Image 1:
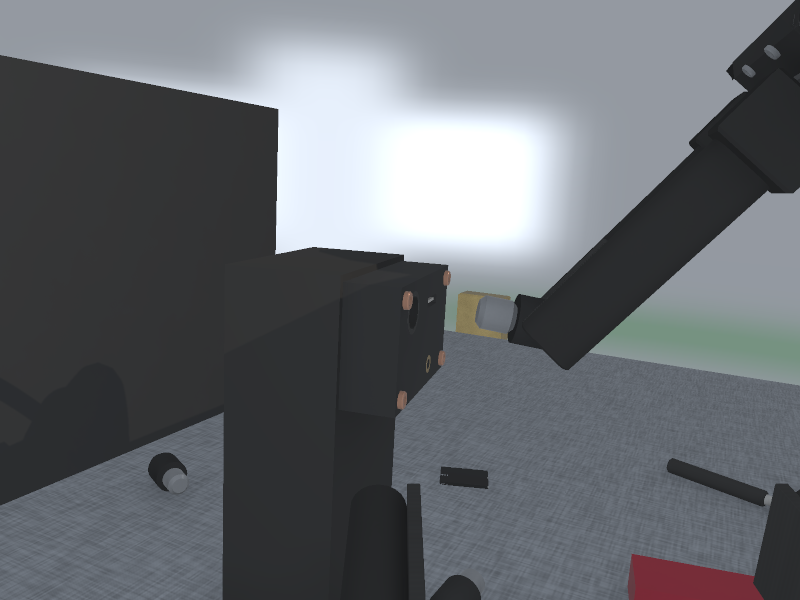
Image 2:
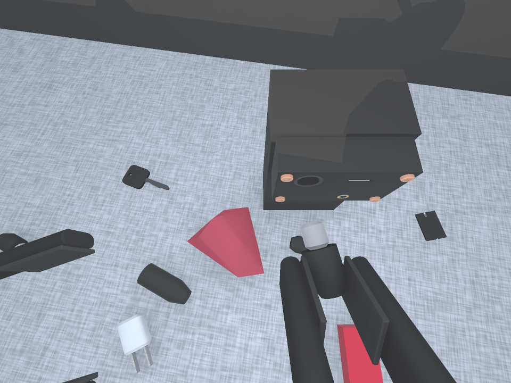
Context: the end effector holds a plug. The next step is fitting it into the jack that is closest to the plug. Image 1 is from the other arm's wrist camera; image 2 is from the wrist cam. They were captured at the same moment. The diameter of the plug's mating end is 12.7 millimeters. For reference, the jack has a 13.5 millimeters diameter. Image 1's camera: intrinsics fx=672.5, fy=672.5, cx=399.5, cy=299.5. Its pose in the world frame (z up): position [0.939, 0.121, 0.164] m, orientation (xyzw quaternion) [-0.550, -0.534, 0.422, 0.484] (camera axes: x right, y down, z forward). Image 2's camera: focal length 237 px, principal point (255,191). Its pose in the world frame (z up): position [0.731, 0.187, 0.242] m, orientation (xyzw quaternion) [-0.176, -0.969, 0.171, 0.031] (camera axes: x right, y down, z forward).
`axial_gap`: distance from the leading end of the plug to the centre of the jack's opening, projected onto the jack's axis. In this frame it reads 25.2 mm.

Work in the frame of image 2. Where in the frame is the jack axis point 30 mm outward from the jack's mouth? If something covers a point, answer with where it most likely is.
(312,232)

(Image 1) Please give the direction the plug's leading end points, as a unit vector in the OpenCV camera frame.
[-0.98, -0.20, -0.01]

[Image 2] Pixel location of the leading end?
(310,222)

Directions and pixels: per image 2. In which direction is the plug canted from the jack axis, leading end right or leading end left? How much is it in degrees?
12 deg left

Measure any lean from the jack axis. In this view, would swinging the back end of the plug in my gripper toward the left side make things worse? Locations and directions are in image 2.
No

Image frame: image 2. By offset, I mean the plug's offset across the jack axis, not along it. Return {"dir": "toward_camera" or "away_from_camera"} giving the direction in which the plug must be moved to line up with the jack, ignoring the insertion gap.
{"dir": "away_from_camera"}

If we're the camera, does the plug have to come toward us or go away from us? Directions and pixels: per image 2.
away from us

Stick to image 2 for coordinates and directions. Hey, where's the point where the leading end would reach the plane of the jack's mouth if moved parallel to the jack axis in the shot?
(306,178)

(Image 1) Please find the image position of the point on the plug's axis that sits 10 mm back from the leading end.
(503,316)

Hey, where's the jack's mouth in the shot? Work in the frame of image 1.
(413,312)

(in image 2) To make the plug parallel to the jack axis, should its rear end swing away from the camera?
No

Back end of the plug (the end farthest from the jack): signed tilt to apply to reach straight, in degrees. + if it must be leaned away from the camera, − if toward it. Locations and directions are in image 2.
-12°

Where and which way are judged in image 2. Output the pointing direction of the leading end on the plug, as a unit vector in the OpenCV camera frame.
[-0.25, -0.95, 0.19]

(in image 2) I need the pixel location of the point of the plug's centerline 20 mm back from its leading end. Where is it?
(321,259)

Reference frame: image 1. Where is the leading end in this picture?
(477,310)

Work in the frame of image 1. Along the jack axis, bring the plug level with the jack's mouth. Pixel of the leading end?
(413,303)

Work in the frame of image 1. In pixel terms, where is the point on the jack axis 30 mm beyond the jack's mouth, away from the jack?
(490,321)

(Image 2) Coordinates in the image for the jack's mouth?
(308,181)
